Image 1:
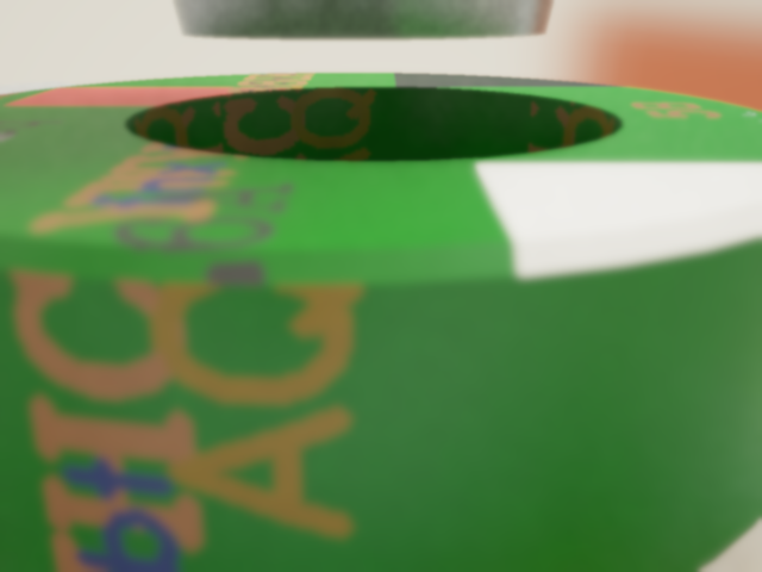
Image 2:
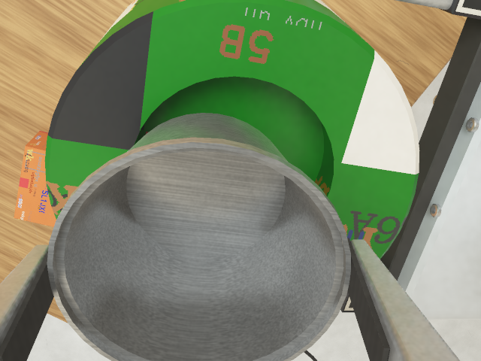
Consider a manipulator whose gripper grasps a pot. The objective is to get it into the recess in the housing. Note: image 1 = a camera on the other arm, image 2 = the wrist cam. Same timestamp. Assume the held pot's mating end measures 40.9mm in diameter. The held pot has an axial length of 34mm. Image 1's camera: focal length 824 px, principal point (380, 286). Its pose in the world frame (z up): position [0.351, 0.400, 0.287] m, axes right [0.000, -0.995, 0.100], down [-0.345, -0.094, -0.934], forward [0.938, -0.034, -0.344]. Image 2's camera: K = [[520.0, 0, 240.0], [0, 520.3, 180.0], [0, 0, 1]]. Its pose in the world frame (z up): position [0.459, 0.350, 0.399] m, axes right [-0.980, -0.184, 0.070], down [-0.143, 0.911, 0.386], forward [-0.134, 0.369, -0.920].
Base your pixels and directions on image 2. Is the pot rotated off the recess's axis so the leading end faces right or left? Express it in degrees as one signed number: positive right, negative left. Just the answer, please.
1

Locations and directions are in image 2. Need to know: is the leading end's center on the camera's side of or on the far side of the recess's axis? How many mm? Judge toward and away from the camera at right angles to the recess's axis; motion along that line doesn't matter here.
Camera's side, 0.2 mm

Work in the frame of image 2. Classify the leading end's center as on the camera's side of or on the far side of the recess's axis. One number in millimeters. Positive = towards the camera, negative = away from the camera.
0.2
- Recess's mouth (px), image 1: (374, 113)
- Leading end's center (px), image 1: (364, 32)
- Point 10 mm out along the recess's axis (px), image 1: (374, 18)
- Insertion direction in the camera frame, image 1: [0.00, 0.94, 0.34]
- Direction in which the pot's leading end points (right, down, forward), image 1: [0.00, 0.95, 0.32]
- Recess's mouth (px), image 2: (233, 175)
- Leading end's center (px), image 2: (206, 190)
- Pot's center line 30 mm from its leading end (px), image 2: (201, 266)
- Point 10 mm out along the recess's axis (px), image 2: (234, 194)
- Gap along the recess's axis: 8.2 mm
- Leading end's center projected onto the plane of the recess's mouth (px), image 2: (206, 175)
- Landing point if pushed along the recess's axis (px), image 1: (365, 105)

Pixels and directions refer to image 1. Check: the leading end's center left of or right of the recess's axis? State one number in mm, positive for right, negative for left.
-1.1

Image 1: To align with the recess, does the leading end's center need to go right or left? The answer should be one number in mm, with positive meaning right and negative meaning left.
1.1

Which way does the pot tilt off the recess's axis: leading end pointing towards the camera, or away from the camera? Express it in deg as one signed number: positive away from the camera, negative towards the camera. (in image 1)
-1

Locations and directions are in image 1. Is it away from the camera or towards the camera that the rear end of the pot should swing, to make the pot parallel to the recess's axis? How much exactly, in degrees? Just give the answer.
Towards, 1°
